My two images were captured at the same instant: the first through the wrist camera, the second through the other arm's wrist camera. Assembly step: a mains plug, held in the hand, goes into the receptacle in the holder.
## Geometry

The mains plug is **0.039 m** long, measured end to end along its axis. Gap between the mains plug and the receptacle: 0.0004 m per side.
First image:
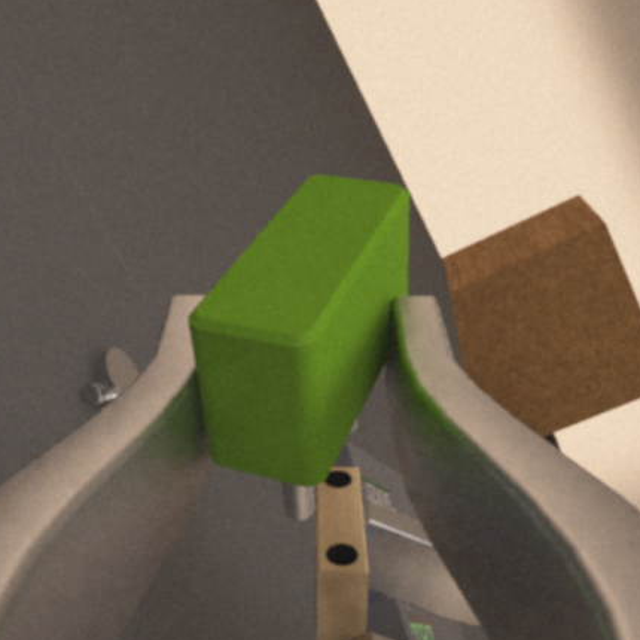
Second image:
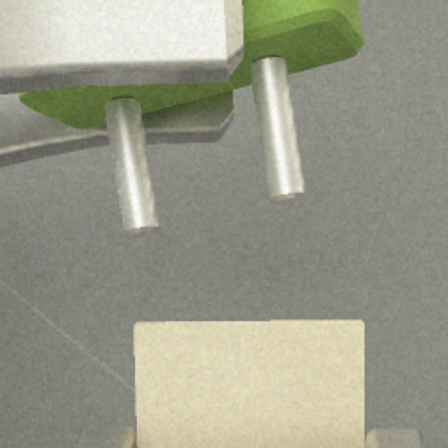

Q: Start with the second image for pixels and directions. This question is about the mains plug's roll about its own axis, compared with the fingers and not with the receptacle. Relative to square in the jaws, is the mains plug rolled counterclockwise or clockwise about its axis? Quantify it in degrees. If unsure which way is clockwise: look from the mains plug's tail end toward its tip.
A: Clockwise, 21.8°
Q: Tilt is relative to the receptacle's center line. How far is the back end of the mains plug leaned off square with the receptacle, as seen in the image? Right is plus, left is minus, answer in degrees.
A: -8.0°
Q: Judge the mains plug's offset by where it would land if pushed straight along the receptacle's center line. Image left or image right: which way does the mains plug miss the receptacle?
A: Image left
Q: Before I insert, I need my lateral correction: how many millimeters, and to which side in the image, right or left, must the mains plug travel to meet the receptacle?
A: 3.9 mm, right
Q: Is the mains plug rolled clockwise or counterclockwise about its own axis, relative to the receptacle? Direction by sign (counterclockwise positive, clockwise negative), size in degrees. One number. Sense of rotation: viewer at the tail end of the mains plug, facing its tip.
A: -22.0
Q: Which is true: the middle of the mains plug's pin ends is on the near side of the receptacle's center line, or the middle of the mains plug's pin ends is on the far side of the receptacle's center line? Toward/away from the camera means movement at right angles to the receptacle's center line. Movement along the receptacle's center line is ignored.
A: Far side
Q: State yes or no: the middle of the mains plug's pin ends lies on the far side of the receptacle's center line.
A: Yes
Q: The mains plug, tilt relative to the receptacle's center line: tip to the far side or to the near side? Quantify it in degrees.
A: Near side, 3.0°
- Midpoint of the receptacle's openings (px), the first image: (339, 514)
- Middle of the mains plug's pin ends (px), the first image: (322, 467)
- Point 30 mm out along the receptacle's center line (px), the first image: (343, 355)
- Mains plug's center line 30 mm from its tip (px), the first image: (313, 304)
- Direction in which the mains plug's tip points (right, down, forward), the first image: [0.05, 0.81, 0.59]
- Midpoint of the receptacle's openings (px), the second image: (248, 322)
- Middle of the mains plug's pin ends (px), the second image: (213, 218)
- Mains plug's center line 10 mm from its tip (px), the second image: (200, 133)
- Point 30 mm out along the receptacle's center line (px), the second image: (244, 57)
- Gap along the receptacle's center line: 0.0124 m
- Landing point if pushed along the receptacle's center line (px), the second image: (215, 323)
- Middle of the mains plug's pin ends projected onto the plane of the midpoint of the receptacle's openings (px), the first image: (322, 530)
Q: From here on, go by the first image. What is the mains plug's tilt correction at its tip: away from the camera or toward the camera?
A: The tip needs 8.1° toward the camera.
